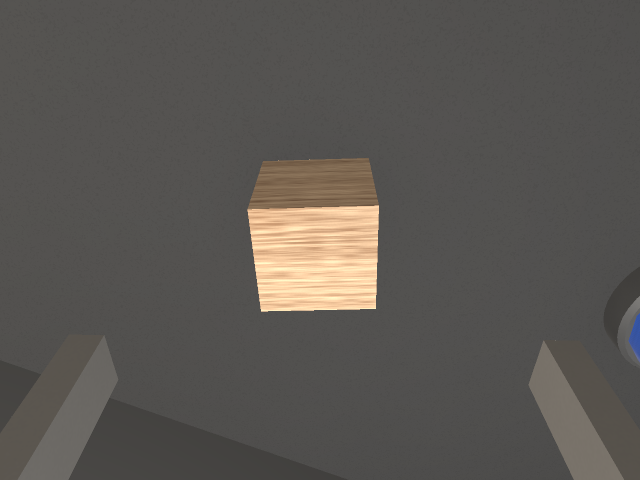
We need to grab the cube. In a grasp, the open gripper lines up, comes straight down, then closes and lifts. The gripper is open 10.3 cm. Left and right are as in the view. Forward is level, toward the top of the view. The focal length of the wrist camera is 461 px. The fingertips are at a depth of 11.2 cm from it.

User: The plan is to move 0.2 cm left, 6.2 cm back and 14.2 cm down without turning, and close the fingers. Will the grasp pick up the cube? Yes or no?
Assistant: Yes

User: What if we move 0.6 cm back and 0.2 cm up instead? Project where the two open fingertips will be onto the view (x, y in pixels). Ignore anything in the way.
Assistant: (113, 381) and (533, 386)
